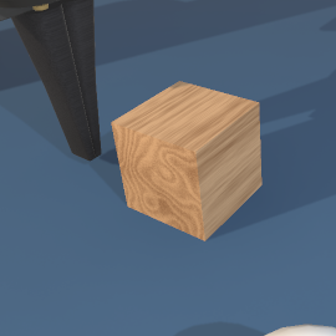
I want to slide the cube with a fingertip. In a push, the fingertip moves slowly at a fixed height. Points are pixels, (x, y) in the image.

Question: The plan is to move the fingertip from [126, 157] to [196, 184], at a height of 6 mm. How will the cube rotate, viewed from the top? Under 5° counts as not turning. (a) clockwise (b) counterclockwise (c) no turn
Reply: c

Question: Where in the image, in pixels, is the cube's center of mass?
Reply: [191, 155]

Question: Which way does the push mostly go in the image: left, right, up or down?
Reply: right
